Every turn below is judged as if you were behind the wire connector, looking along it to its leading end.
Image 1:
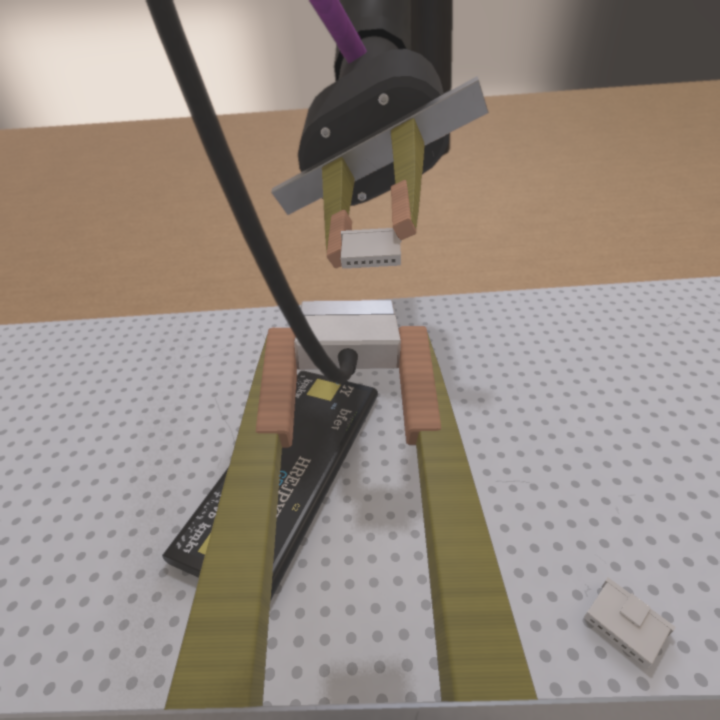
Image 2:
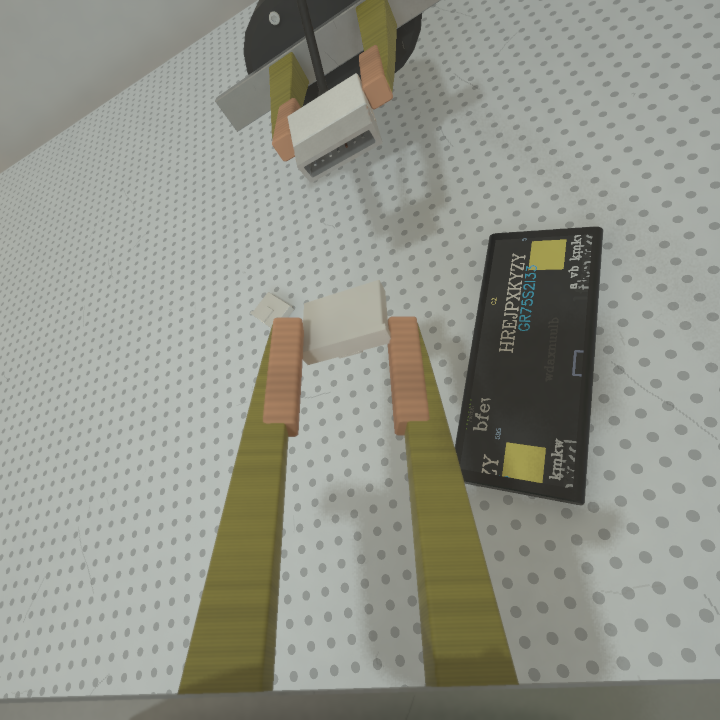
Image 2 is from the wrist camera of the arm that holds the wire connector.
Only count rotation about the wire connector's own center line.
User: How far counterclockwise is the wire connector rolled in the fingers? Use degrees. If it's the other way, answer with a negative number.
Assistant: 24
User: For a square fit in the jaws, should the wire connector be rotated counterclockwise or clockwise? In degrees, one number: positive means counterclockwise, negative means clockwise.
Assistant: -24
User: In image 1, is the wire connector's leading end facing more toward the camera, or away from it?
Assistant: toward
